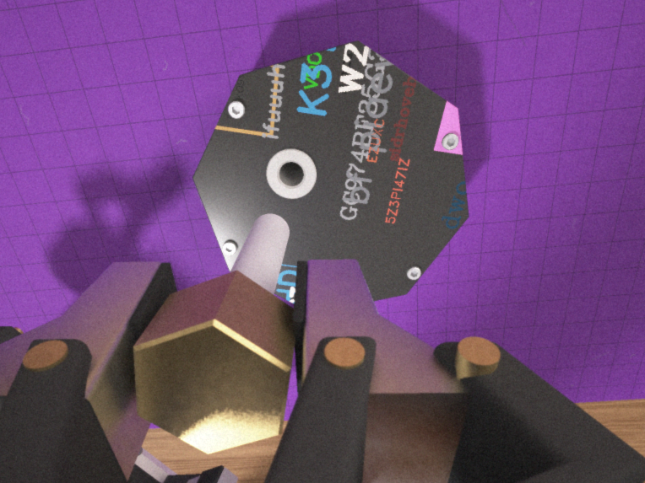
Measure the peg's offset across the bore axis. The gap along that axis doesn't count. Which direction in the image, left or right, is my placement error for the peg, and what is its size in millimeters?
Left, 1 mm
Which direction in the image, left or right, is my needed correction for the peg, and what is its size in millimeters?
Right, 1 mm
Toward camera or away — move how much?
4 mm away from the camera.
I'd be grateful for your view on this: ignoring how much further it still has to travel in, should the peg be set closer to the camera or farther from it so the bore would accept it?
farther
